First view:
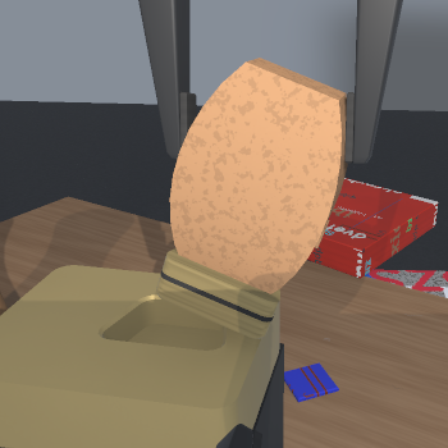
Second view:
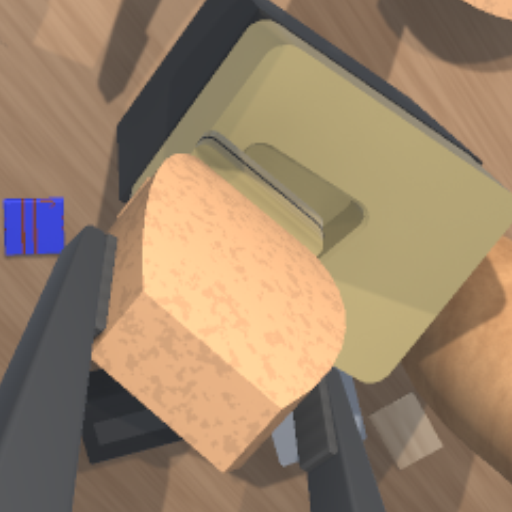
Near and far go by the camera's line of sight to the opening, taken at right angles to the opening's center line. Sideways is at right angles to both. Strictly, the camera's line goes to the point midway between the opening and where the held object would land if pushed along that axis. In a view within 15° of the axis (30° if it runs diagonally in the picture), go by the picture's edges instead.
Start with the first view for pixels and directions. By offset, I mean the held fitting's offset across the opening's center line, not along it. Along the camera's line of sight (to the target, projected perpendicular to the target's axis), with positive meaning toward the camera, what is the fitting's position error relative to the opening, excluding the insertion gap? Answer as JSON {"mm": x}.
{"mm": 3.9}
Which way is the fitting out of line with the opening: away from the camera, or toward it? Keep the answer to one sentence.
It is out of line toward the camera.
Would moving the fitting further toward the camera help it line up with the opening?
No
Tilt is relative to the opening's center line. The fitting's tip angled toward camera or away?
away
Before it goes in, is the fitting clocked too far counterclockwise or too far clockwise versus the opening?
clockwise
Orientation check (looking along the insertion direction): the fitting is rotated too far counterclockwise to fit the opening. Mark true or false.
False
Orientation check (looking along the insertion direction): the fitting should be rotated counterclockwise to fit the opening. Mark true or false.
True
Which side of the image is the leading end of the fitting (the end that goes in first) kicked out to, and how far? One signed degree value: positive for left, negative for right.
18°
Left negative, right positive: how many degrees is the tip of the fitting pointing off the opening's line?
-18°
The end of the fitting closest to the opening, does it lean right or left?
It leans left.
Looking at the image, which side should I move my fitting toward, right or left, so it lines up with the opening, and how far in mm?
Left, 13.7 mm
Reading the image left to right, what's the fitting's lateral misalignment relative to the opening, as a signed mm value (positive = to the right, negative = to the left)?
+13.7 mm
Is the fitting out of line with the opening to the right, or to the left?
right
